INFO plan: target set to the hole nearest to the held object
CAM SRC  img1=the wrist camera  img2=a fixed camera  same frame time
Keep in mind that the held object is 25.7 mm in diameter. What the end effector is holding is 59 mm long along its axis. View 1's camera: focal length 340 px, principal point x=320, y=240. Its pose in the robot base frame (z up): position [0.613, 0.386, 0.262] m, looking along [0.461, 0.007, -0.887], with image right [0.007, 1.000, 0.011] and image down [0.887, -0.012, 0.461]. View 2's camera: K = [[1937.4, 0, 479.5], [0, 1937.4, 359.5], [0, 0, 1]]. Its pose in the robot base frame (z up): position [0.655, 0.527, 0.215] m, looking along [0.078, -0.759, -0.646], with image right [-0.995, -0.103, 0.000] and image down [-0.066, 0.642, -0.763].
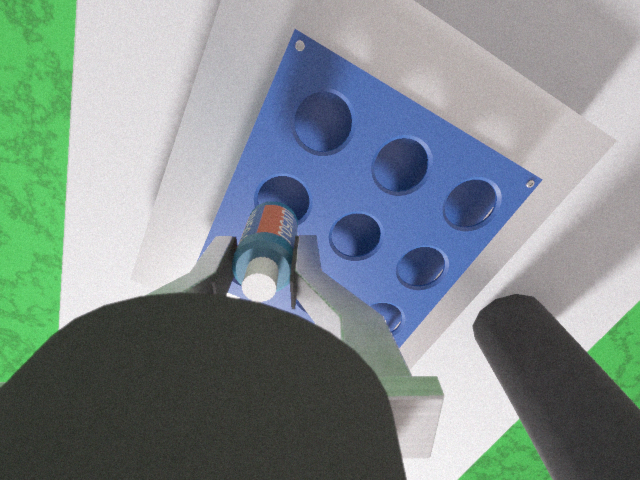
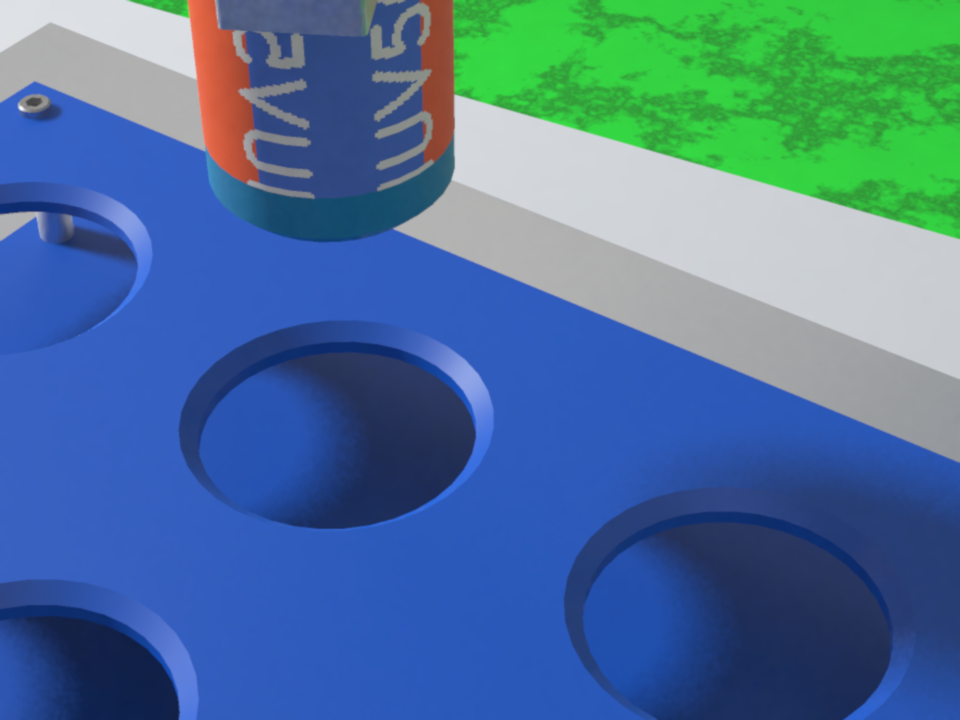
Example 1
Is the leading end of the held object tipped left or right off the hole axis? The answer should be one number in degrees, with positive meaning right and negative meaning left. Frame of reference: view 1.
-1
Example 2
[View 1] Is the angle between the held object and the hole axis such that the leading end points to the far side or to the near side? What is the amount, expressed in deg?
0°
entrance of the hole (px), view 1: x=283, y=202
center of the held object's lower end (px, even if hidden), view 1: x=273, y=222
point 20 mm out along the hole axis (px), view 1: x=280, y=215
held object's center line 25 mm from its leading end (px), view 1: x=268, y=245
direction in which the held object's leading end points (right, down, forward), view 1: [-0.03, -0.46, 0.89]
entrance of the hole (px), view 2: x=336, y=419
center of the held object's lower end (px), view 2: x=332, y=179
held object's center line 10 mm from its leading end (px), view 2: x=327, y=98
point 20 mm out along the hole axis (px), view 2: x=327, y=281
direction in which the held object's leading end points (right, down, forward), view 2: [0.00, 0.75, 0.66]
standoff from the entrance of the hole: 32 mm
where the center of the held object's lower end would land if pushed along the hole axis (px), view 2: x=346, y=405
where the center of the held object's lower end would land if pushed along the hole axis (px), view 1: x=279, y=201
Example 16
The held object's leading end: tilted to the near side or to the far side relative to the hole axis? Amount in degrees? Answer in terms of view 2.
1° to the far side
